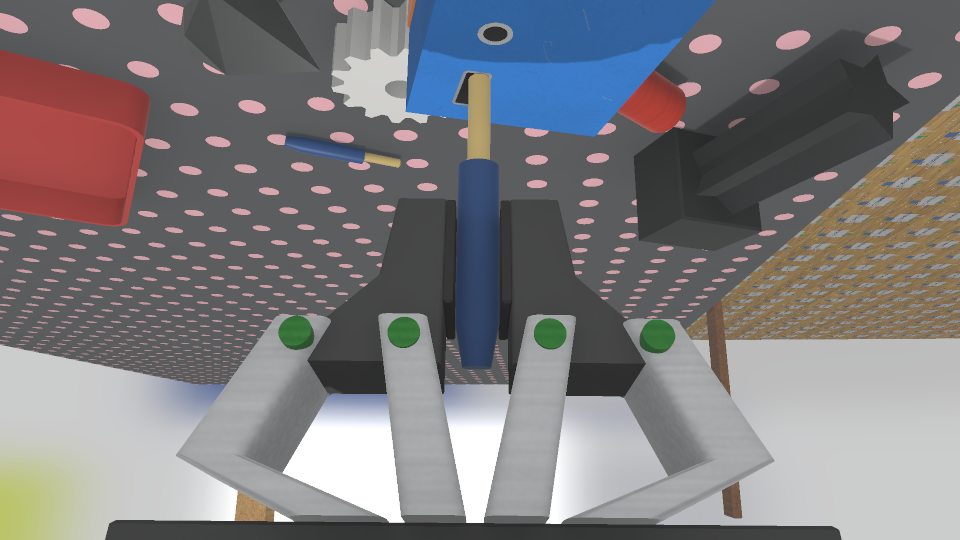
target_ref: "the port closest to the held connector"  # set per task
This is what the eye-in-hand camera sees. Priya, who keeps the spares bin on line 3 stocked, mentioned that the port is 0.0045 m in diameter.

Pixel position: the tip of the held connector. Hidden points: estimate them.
[479, 77]
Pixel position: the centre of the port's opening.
[495, 34]
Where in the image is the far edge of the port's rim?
[495, 41]
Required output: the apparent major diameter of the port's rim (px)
24 px
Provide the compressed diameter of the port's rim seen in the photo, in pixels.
15 px
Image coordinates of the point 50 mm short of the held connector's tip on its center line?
[476, 349]
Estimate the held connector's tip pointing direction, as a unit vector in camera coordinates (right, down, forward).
[0.01, -0.96, 0.27]
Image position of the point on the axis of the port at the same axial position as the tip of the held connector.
[495, 75]
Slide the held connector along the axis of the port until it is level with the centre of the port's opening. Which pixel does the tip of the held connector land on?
[480, 35]
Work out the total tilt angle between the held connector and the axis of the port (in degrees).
0.0°
